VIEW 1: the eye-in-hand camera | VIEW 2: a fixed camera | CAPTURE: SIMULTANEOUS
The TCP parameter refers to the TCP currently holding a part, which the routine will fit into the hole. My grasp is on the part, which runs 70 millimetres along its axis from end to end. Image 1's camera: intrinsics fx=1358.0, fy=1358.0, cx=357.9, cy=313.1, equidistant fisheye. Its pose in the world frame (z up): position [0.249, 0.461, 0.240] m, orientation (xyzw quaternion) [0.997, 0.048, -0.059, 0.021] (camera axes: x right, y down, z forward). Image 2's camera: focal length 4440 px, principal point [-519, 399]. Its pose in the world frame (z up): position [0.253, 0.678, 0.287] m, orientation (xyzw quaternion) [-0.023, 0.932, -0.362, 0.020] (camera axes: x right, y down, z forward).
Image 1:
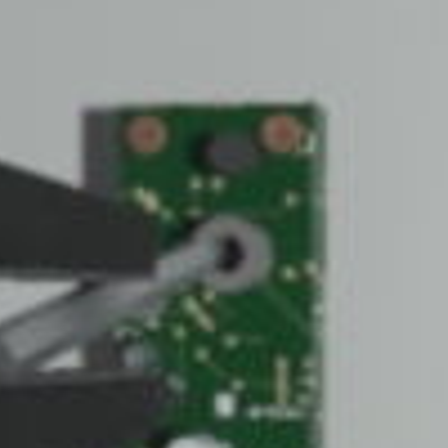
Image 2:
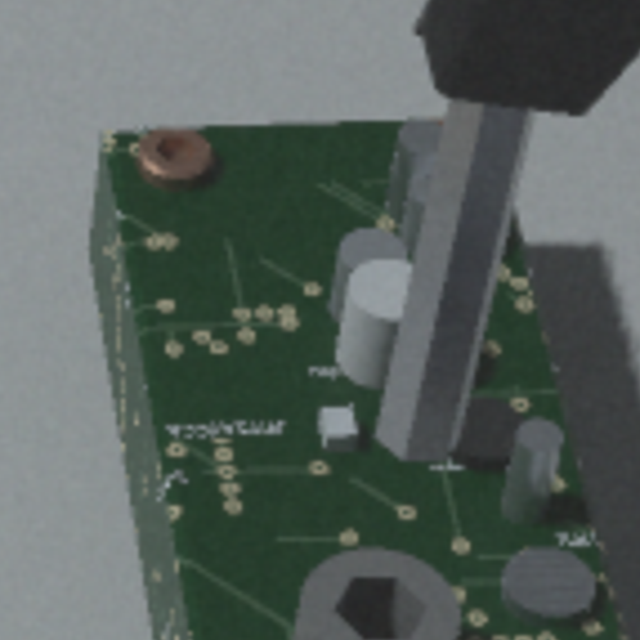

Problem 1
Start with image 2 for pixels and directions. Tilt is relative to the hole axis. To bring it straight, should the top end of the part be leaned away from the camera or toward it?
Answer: Lean it 10 degrees toward the camera.
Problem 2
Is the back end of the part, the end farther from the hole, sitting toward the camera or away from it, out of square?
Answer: Away from it
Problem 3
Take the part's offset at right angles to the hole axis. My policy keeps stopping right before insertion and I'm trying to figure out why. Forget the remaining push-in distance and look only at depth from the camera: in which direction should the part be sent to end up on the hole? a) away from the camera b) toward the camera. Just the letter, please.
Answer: b
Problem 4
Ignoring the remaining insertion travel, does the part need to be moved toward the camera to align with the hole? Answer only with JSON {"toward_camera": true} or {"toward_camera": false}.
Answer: {"toward_camera": true}
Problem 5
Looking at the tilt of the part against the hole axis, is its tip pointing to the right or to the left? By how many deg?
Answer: 1 degree left
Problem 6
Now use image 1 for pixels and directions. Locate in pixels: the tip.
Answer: [196, 257]
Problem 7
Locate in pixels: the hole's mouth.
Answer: [225, 253]
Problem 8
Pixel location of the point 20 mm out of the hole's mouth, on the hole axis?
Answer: [196, 252]
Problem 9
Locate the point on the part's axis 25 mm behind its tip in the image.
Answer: [139, 285]
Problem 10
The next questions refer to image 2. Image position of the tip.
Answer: [416, 441]
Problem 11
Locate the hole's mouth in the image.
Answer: [380, 608]
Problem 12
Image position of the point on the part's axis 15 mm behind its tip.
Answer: [453, 278]
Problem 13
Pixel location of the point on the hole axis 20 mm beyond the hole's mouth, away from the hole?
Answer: [415, 433]
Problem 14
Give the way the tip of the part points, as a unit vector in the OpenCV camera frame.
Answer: [-0.04, 0.78, 0.62]
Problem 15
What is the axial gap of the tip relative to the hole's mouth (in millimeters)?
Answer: 18.4
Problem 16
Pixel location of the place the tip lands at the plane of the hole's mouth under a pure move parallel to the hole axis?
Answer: [383, 602]
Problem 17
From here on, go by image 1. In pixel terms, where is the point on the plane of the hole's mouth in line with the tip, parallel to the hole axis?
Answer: [223, 257]
